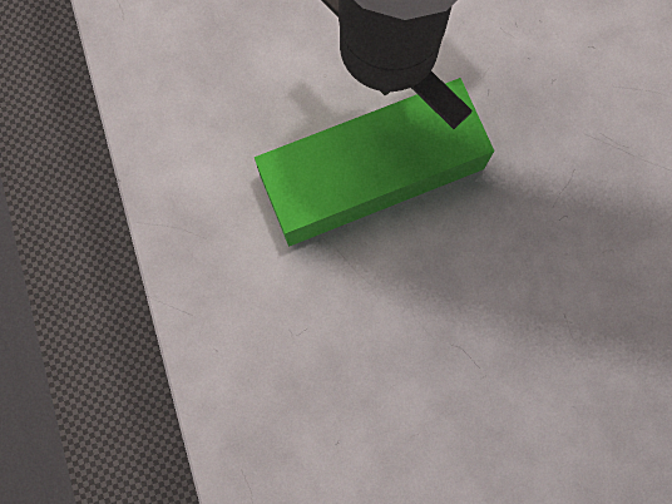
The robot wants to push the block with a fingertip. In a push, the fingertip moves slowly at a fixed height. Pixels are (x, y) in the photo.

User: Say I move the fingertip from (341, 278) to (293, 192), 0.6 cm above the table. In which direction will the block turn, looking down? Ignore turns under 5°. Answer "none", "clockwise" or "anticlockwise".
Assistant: clockwise
